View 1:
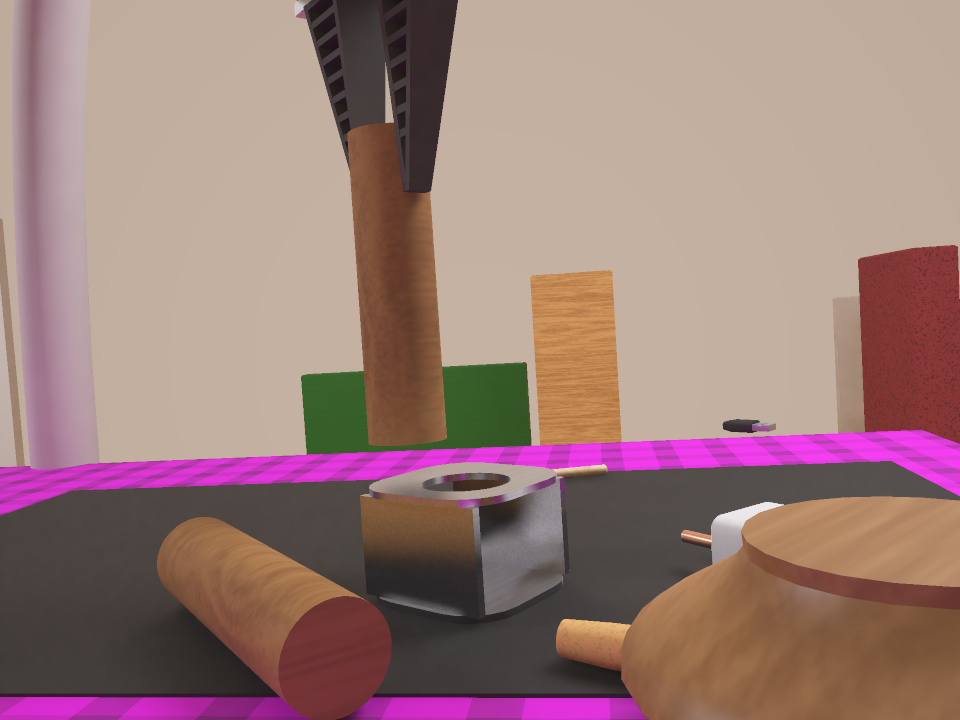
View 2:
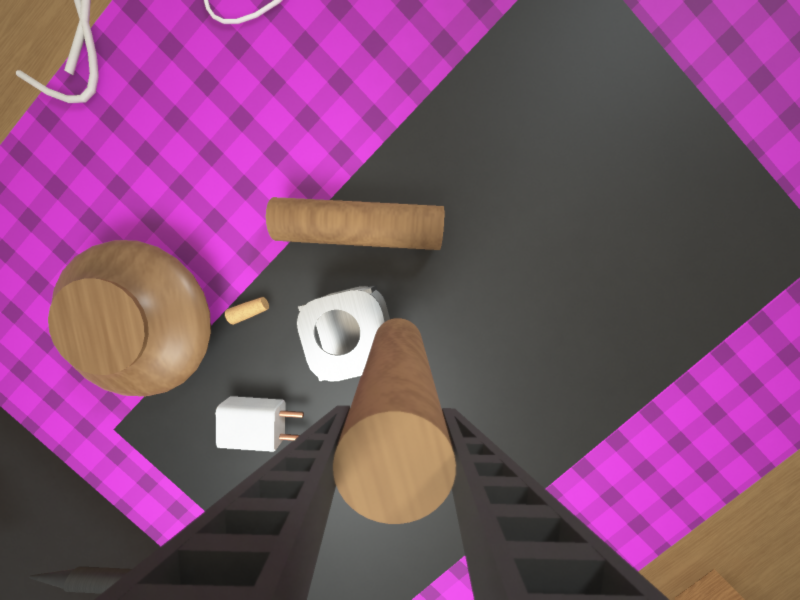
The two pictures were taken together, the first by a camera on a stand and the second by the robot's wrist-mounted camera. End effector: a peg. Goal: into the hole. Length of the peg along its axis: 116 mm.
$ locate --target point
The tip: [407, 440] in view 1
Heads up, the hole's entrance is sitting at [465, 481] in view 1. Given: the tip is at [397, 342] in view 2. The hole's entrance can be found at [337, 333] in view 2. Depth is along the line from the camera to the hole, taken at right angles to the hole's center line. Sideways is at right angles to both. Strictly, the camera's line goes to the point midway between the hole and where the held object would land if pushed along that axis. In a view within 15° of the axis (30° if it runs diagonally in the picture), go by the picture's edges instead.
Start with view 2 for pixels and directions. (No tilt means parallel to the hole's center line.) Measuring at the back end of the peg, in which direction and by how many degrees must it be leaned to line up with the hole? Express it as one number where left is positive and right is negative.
+2°
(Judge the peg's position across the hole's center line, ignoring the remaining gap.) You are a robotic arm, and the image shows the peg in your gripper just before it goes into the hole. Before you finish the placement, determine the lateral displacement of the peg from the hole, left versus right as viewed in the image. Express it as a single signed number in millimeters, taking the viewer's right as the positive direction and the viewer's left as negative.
+35.7 mm
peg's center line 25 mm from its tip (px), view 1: [403, 374]
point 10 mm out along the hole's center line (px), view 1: [463, 452]
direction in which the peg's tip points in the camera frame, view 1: [0.07, 1.00, 0.02]
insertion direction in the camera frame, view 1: [0.06, 1.00, 0.05]
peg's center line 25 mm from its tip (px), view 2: [397, 354]
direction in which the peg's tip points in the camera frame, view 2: [0.00, -0.14, 0.99]
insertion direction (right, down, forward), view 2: [0.03, -0.12, 0.99]
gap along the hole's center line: 1.03 cm
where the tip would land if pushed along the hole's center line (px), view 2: [398, 338]
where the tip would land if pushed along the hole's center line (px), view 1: [409, 467]
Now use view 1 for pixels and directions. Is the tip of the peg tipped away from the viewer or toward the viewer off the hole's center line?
toward
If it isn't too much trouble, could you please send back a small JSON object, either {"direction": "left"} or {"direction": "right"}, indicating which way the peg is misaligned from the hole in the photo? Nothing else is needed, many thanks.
{"direction": "left"}
